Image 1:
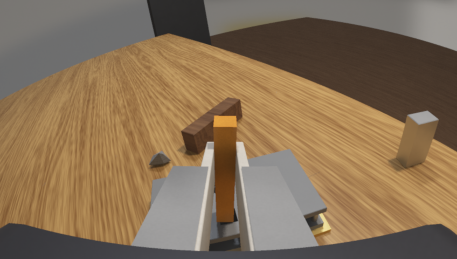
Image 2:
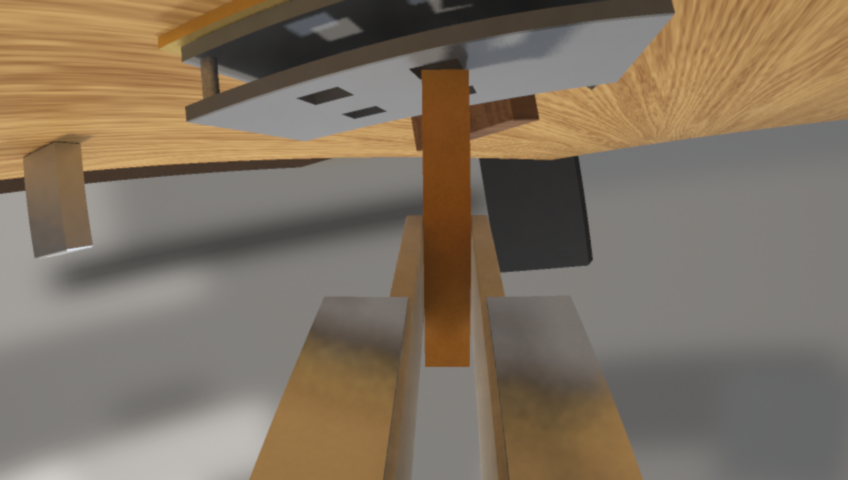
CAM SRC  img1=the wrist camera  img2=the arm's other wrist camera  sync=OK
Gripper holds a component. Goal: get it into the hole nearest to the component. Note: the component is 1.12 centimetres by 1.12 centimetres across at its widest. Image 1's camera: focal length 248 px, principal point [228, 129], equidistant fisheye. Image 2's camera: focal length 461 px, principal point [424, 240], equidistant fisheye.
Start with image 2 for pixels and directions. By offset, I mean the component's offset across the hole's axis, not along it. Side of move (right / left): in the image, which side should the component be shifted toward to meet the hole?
Left
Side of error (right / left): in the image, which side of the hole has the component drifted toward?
Right
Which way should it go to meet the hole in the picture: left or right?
Left
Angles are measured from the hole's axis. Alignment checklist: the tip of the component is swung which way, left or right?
right
